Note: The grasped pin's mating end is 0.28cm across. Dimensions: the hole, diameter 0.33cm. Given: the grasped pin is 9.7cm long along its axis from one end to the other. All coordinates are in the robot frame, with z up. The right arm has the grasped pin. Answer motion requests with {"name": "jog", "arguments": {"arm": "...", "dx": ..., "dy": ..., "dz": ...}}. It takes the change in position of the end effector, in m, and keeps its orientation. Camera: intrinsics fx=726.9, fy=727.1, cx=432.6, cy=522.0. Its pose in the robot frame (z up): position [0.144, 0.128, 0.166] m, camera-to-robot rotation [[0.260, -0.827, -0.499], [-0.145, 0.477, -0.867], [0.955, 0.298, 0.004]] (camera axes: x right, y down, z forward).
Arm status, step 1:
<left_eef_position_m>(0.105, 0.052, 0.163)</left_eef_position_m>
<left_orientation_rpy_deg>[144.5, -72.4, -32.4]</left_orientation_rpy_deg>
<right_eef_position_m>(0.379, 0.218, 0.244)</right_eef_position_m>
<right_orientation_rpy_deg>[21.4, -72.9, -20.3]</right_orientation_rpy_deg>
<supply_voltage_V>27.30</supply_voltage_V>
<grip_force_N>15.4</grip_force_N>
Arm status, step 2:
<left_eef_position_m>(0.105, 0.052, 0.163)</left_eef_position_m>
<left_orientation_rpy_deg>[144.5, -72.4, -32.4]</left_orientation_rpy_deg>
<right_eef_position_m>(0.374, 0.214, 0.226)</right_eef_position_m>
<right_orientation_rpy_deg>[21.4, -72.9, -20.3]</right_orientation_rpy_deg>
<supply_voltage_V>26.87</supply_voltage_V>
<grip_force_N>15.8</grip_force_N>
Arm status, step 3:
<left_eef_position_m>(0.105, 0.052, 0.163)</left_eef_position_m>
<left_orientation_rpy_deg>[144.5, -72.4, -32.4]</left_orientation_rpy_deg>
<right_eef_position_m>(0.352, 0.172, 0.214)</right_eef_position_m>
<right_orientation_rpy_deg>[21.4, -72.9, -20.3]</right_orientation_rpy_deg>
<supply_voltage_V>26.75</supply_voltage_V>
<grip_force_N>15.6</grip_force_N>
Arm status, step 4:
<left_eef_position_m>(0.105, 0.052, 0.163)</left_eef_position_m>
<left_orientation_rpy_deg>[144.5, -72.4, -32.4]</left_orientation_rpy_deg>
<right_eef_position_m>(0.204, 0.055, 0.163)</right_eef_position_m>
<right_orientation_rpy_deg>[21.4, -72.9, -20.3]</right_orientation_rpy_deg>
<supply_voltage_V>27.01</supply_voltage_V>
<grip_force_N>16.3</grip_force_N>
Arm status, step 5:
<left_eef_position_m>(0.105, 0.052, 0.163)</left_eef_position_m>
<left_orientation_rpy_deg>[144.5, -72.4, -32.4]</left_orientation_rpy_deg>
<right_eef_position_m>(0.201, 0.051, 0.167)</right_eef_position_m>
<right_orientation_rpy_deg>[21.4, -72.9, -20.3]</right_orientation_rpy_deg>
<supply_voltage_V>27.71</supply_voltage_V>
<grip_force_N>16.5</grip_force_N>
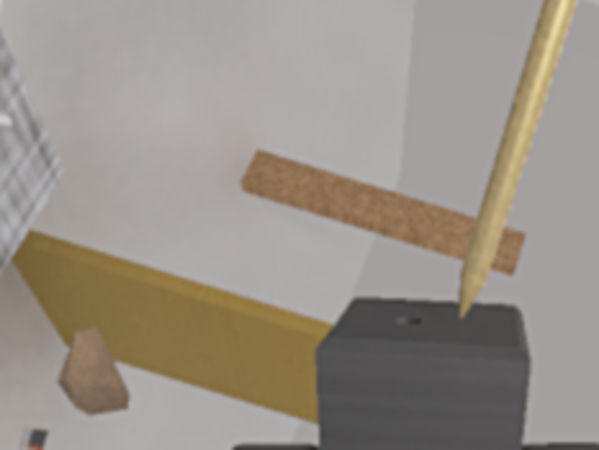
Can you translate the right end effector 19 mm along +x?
{"name": "jog", "arguments": {"arm": "right", "dx": 0.019, "dy": 0.000, "dz": 0.000}}
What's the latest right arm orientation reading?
[21.4, -72.9, -20.3]
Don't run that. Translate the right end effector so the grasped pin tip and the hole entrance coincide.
{"name": "jog", "arguments": {"arm": "right", "dx": -0.002, "dy": -0.001, "dz": -0.005}}
